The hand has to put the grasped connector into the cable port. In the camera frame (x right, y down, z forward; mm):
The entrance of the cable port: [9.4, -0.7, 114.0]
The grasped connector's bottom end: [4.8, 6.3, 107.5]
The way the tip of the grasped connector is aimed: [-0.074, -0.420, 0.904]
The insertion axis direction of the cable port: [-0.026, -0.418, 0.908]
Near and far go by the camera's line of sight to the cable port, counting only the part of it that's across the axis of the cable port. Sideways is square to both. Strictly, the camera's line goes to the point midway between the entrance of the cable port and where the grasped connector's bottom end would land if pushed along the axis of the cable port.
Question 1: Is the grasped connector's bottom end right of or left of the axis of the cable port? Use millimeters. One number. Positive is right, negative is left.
-5
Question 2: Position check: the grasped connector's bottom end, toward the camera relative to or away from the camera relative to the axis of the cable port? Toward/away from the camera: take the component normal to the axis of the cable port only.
Away
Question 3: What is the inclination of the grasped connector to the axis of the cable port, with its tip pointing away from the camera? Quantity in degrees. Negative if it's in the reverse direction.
-1
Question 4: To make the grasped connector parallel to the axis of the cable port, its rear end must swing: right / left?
Left
